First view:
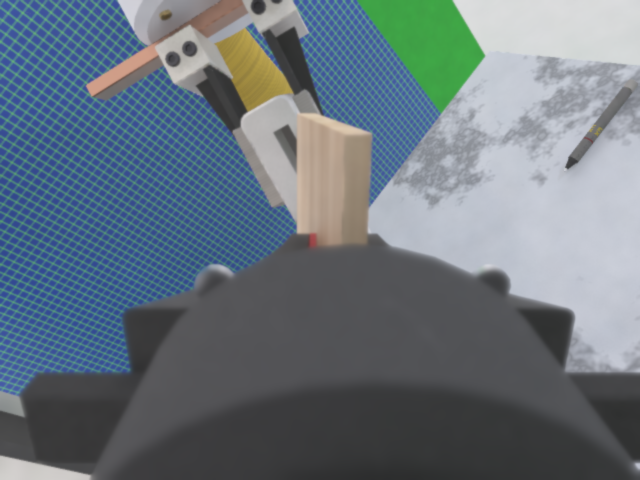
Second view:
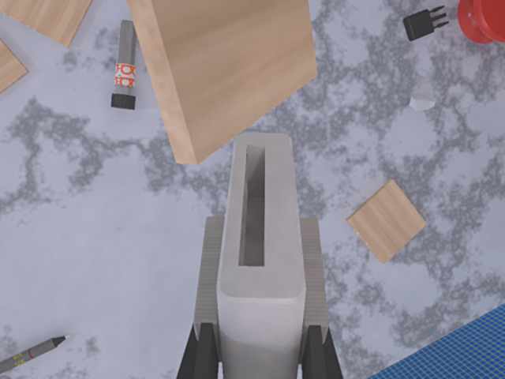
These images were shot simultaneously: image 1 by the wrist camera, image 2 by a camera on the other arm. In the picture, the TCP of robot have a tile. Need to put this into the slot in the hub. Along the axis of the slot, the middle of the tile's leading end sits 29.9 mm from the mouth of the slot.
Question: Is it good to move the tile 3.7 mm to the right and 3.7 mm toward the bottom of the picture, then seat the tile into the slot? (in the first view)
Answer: Not yet. Swing the tile's back end 13.4 degrees to the left, pivoting on its leading end. Roll it 29.3 degrees anticlockwise, as seen from its back end. Then make that move, and push it straight in.
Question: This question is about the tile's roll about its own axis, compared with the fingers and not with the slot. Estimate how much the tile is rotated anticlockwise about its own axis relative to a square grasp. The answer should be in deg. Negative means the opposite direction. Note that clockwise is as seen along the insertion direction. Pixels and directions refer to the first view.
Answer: -0.7
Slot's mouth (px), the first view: (319, 198)
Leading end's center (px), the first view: (305, 206)
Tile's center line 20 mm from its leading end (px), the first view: (317, 223)
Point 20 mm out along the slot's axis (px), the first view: (317, 210)
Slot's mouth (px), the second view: (254, 194)
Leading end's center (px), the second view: (259, 111)
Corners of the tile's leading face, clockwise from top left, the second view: (176, 163), (300, 76), (317, 75), (197, 165)
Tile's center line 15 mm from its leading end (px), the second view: (248, 53)
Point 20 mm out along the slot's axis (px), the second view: (254, 136)
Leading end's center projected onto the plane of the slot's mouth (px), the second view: (258, 203)
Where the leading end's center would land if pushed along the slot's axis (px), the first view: (310, 189)
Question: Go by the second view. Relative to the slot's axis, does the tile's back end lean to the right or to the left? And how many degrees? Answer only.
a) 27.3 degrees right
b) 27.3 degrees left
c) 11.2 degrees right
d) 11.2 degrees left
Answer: d
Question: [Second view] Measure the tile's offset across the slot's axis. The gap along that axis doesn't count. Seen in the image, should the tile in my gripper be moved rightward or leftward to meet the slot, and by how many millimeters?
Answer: Leftward, 1.4 mm
